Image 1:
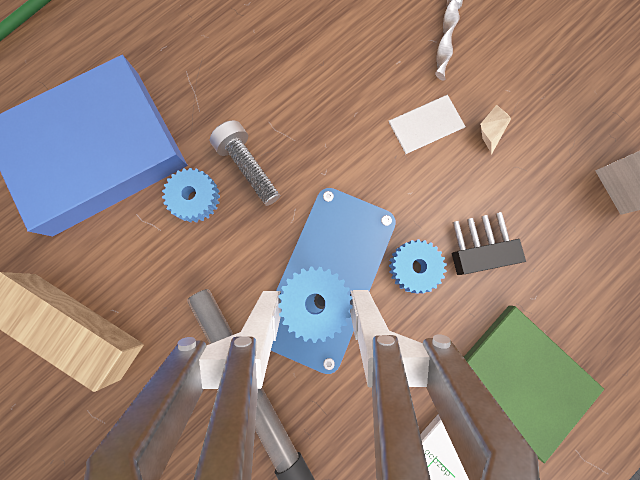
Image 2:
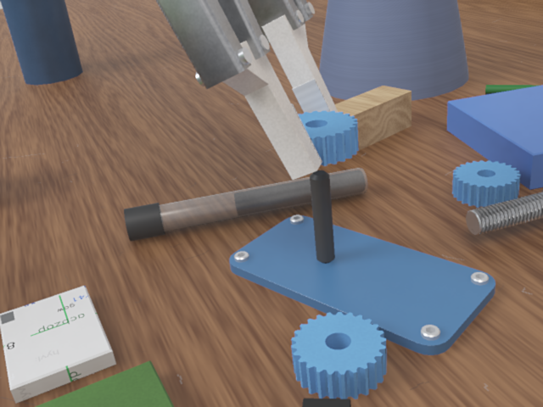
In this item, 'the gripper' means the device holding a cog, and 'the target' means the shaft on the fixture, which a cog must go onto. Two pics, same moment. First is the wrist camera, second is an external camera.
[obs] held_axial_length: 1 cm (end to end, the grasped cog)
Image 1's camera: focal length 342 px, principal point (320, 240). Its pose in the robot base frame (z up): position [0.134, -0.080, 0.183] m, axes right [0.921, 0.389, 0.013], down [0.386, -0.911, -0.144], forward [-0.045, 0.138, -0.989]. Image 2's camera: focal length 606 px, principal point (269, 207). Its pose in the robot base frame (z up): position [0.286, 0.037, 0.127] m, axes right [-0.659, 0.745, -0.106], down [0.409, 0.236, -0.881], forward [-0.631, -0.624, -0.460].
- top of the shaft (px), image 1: (322, 300)
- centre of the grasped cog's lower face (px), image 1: (315, 303)
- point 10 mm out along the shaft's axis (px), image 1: (323, 301)
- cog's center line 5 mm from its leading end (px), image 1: (315, 303)
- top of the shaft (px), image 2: (319, 172)
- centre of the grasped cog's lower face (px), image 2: (318, 150)
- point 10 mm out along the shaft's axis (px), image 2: (317, 145)
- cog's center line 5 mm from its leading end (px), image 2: (317, 137)
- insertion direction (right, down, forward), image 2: [0.11, 0.88, 0.46]
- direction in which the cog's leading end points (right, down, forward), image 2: [0.10, 0.89, 0.45]
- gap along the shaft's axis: 7 mm
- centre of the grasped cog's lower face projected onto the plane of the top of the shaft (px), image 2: (319, 169)
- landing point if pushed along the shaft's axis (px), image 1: (315, 302)

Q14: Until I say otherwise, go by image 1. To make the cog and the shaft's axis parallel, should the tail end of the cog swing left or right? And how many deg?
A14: 0.6 deg right

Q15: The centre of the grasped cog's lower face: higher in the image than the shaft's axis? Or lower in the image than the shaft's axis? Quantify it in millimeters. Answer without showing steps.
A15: 1 mm lower
